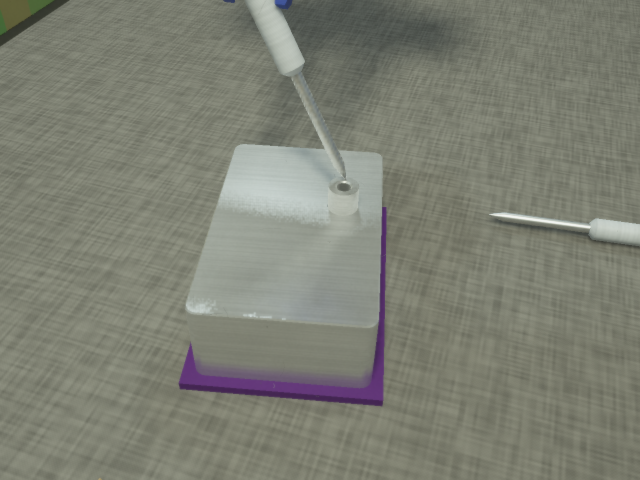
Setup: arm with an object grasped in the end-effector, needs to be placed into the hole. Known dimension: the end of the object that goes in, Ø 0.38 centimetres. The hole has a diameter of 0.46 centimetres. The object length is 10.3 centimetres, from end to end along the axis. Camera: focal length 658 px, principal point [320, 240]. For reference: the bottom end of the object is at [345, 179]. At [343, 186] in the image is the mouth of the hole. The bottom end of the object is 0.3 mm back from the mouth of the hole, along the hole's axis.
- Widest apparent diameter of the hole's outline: 14 px
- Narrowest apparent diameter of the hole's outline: 9 px
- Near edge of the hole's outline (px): [343, 190]
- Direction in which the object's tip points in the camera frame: [0.42, 0.80, 0.43]
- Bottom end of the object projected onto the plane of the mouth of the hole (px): [345, 179]
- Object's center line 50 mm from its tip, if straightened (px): [353, 37]

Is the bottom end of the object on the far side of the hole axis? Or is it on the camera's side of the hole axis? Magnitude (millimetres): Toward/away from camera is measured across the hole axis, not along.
Far side, 3.4 mm

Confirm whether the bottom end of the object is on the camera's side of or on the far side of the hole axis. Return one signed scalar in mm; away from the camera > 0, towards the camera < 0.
3.4

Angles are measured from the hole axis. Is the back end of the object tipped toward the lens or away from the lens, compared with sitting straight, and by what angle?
Away from the lens, 12.6°

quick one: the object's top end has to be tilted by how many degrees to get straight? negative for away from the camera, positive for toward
+12.6°

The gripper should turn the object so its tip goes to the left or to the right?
So the tip goes to the left.
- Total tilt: 29.3°
